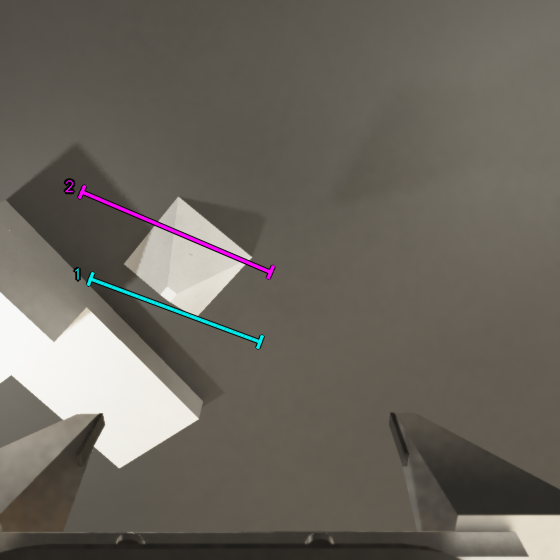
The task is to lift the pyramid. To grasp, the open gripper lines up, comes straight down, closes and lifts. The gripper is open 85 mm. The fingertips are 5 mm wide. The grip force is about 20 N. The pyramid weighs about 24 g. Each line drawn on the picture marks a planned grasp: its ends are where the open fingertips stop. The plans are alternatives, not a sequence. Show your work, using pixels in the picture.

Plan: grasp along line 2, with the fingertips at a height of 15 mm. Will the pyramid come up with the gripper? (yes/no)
Open fingertips: (82, 192) and (270, 272)
Way in: clear.
The fingers overlap it by 5 mm from their tips.
They meet a corner or a slope.
That's too steep for friction to hold.
Answer: no

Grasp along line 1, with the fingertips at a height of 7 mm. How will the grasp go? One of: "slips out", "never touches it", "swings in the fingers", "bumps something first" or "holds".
Open fingertips: (90, 279) and (260, 341)
Way in: a finger hits the stepped solid steel block at (24, 315).
Answer: bumps something first
